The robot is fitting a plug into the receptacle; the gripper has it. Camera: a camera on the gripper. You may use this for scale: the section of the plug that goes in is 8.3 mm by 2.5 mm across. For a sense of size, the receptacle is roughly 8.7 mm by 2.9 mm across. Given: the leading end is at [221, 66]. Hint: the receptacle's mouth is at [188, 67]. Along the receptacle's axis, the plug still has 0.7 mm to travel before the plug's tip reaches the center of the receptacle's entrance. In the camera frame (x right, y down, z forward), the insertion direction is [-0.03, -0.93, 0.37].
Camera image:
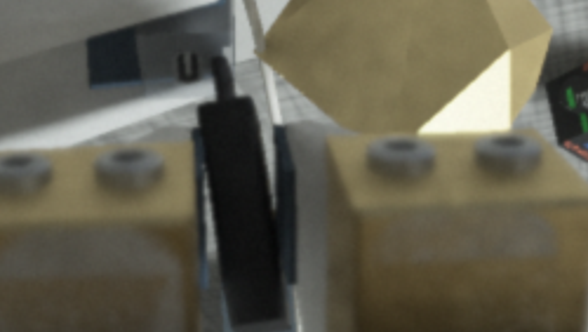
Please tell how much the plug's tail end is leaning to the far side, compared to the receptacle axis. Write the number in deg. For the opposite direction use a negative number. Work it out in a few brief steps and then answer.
If it were straight, the plug would be seen about 62° from end-on
It's seen about 69° from end-on
Its tail end leans 69 - 62 = 7° to the far side, so its leading end points to the near side
So: 7
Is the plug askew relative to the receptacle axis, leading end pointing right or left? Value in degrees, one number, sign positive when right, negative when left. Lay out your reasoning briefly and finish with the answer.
Leading end at [221, 66]
30 mm back along its center line: [254, 279]
If it were straight, that would be at [231, 274]
The difference has a component of 23.3 px right
At about 7.74 px/mm, that's 23.3 / 7.74 = 3.0 mm
Its tail end leans asin(3.0 / 30) = 6° that way, so its leading end points left
So: -6
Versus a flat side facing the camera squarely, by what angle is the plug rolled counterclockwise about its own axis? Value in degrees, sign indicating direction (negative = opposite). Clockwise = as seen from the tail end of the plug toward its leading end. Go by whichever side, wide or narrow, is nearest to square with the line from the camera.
4
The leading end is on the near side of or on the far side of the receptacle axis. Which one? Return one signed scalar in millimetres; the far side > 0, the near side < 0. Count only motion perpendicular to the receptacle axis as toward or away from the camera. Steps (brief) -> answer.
Leading end at [221, 66], receptacle at [188, 67]
Gap along the axis ≈ 0.7 mm
Pushed straight in, it lands at [221, 62]
Its miss has a component of 3.7 px to the near side
Scale that way ≈ 3.44 px/mm
Offset = 3.7 / 3.44 = 1.1 mm
So: -1.1
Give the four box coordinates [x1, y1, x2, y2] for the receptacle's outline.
[176, 52, 198, 81]
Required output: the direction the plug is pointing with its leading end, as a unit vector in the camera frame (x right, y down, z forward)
[-0.13, -0.96, 0.25]
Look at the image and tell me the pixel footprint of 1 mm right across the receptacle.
7.2
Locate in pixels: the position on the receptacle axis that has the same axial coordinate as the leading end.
[188, 71]
